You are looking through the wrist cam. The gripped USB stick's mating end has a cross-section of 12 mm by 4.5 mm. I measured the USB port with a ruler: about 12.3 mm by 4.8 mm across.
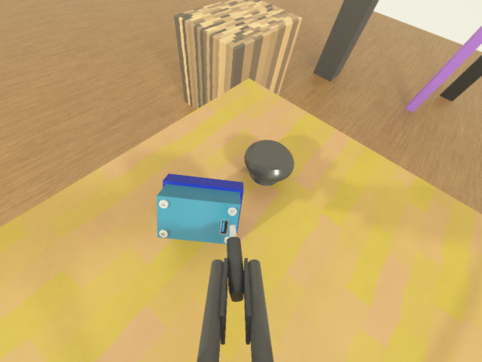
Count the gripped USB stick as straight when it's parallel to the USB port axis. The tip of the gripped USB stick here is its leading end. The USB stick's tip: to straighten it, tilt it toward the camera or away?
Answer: Away, by 14°.
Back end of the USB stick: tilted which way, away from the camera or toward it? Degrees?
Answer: Away from the camera, 14°
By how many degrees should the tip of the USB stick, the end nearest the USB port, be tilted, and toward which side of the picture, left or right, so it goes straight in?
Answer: 5° to the right
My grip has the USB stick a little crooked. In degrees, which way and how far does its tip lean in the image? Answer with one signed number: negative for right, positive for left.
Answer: 5°
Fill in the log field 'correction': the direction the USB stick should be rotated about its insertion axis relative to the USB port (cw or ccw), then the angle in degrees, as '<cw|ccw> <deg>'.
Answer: cw 7
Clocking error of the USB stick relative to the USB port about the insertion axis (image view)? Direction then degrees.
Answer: CCW 7 deg
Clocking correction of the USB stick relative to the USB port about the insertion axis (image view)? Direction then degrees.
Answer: CW 7 deg
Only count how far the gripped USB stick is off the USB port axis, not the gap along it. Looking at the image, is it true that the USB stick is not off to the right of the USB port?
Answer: No
